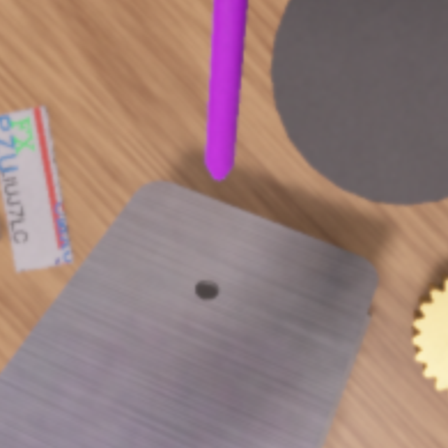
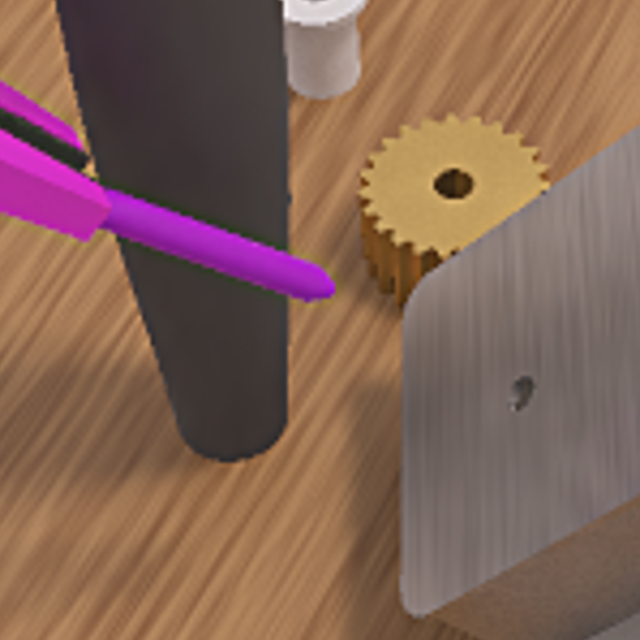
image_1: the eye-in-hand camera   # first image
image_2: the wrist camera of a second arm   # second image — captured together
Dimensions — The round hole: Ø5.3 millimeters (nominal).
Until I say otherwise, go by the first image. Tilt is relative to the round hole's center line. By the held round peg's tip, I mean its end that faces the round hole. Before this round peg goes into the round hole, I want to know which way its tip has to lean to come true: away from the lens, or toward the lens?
Away from the lens
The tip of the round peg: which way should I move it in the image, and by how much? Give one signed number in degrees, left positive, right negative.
2°
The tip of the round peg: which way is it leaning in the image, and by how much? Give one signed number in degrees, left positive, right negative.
-2°
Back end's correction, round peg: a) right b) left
a
